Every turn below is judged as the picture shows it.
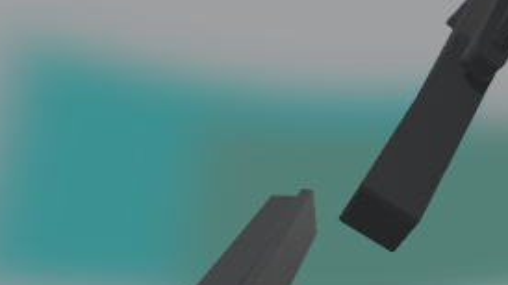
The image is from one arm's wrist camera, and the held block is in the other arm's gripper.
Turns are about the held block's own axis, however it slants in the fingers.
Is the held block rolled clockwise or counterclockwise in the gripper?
counterclockwise
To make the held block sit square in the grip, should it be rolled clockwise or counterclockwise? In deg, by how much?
clockwise, 10°
